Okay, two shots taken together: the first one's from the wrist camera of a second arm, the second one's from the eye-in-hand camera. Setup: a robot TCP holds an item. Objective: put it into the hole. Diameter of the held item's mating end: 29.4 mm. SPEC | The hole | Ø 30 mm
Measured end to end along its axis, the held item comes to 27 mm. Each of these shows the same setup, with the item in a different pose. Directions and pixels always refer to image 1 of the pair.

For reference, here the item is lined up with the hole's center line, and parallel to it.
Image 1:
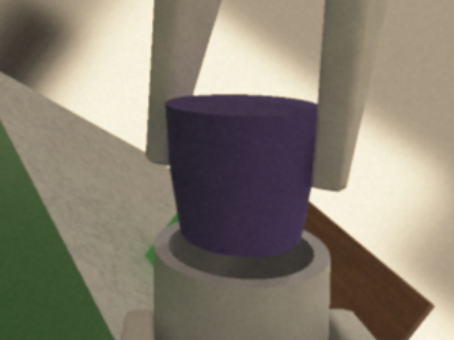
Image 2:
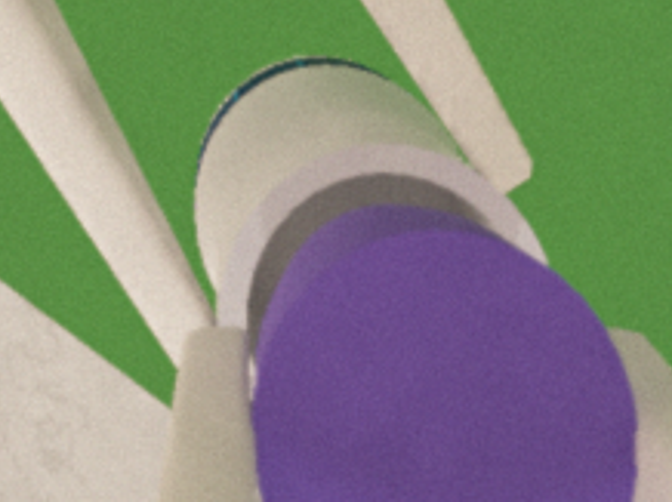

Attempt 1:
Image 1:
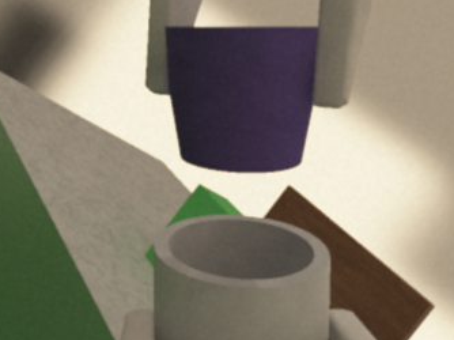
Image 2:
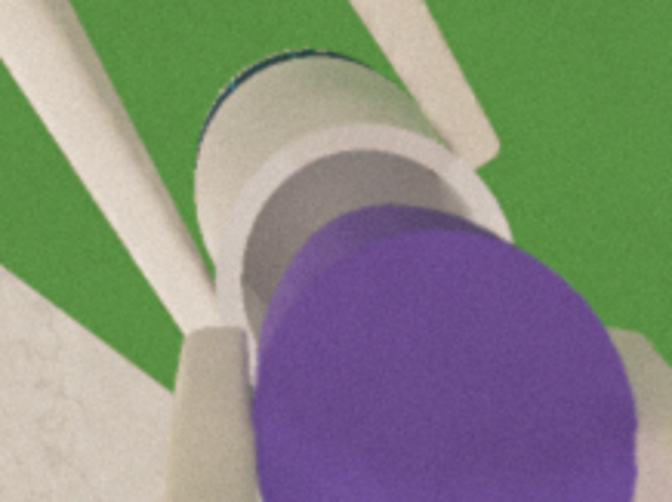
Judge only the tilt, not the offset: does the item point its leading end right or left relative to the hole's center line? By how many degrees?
0°
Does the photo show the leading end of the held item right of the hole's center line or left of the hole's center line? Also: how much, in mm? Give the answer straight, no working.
Left, 0.1 mm
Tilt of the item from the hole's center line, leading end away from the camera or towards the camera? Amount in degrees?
0°
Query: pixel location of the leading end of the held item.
[239, 157]
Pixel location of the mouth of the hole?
[239, 245]
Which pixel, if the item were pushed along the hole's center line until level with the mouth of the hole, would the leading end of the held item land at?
[238, 245]

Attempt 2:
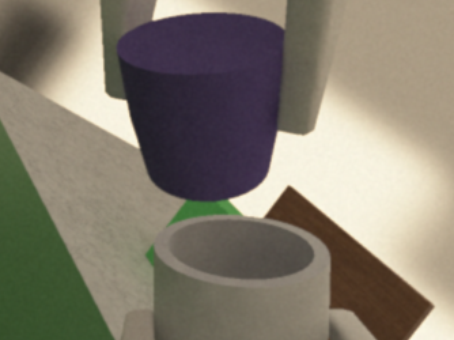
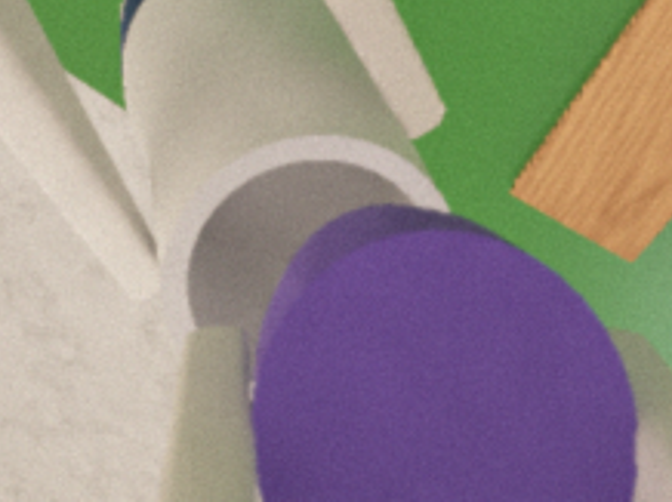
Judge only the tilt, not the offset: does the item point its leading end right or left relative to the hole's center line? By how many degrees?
Right, 2°
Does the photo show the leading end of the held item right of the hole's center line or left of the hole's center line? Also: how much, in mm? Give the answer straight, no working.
Left, 6.7 mm
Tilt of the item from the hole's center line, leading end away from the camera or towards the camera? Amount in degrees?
Away, 20°
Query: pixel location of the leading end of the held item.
[207, 162]
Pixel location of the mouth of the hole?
[239, 245]
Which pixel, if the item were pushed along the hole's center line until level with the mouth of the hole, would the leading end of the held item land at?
[206, 250]

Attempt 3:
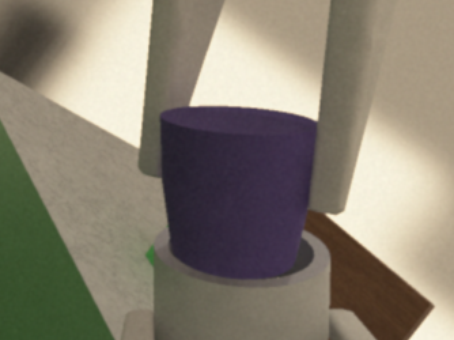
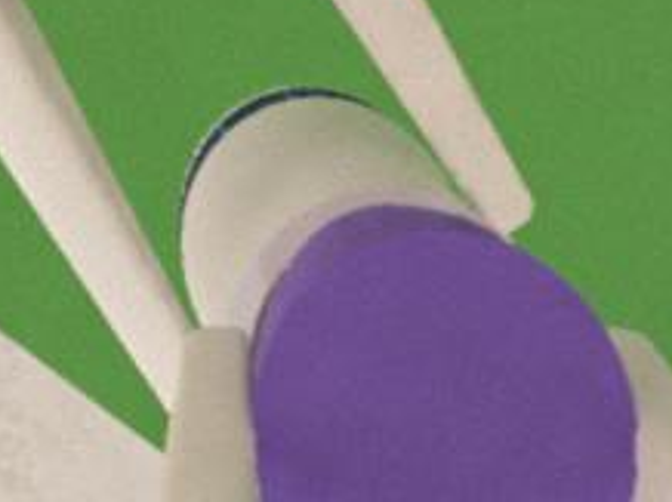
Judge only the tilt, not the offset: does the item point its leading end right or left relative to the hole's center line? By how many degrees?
Left, 2°
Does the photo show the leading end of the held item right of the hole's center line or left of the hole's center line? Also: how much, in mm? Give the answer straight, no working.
Left, 1.5 mm
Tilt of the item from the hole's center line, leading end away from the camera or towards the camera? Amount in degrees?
0°
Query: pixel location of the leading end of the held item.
[232, 249]
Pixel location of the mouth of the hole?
[239, 245]
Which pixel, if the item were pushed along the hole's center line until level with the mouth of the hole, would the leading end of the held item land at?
[232, 252]

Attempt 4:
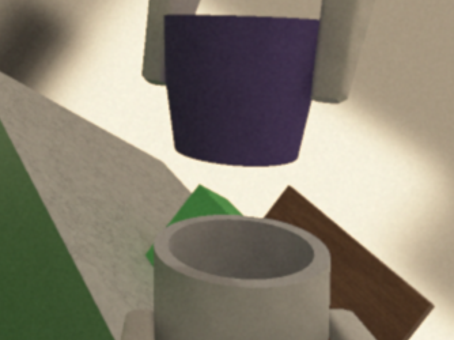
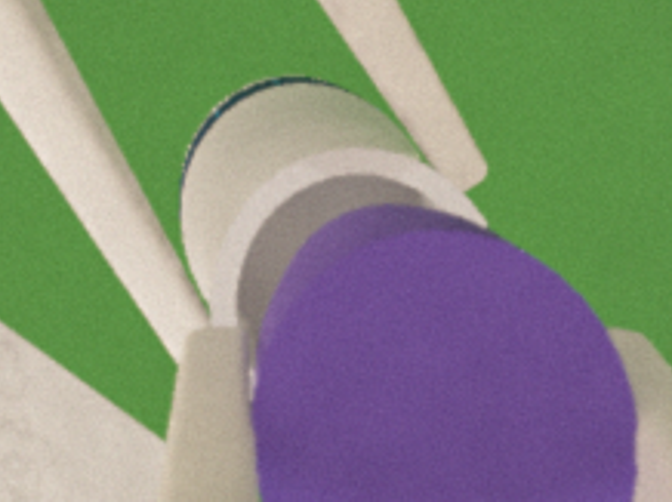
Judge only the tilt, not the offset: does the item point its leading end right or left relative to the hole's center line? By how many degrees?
Left, 2°
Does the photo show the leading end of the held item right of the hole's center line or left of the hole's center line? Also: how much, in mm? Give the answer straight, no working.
Left, 1.1 mm
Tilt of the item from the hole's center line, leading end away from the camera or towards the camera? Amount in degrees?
Towards, 1°
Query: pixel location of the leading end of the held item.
[235, 151]
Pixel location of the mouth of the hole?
[239, 245]
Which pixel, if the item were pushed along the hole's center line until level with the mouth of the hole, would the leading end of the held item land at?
[234, 249]

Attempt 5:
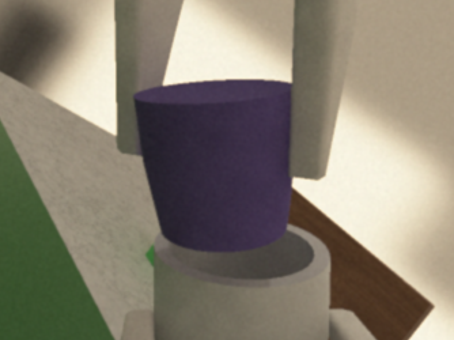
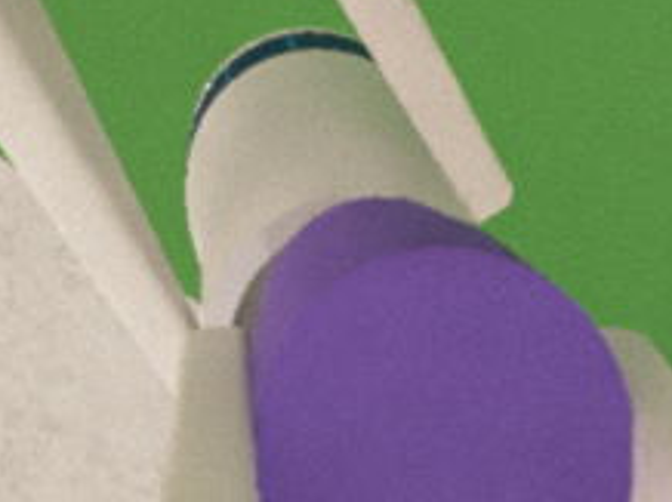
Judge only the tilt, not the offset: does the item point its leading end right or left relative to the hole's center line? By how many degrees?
Right, 4°
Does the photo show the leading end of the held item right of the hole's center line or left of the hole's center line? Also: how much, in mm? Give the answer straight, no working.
Left, 3.4 mm
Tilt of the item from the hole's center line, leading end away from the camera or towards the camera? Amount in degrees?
Away, 2°
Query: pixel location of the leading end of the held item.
[222, 224]
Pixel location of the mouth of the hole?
[239, 245]
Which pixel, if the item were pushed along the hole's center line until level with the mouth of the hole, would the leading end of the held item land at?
[222, 257]
